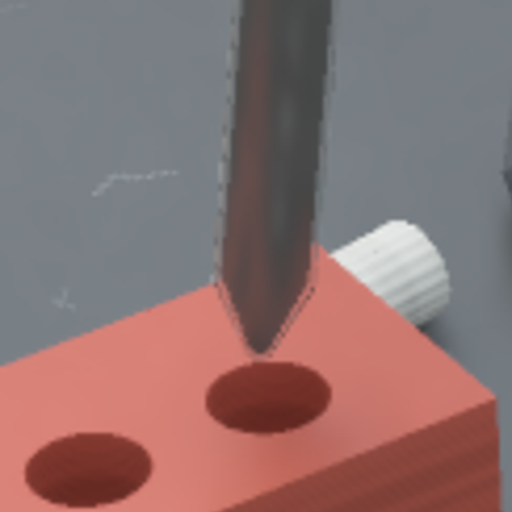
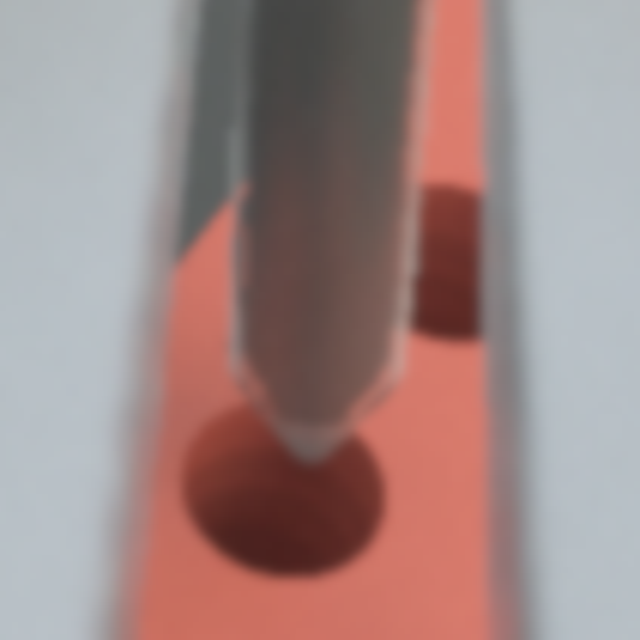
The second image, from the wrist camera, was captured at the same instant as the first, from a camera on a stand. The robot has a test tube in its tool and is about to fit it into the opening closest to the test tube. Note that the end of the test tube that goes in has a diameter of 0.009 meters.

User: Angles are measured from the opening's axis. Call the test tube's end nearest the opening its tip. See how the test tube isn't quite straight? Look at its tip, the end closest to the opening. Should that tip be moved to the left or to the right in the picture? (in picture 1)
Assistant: Right
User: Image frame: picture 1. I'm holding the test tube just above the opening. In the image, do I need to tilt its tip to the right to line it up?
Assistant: Yes
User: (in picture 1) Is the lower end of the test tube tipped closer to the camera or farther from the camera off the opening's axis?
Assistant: Farther
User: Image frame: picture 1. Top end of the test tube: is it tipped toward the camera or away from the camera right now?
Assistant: toward
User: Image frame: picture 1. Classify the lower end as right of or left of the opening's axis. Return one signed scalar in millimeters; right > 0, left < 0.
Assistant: -0.6
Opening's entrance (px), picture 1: [268, 397]
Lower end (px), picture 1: [258, 353]
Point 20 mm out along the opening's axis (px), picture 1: [254, 211]
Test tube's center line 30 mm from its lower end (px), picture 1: [280, 79]
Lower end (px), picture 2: [311, 441]
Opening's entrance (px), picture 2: [284, 487]
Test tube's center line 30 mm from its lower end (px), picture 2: [332, 73]
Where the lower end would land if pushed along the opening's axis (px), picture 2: [297, 490]
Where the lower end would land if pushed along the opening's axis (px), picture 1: [261, 395]
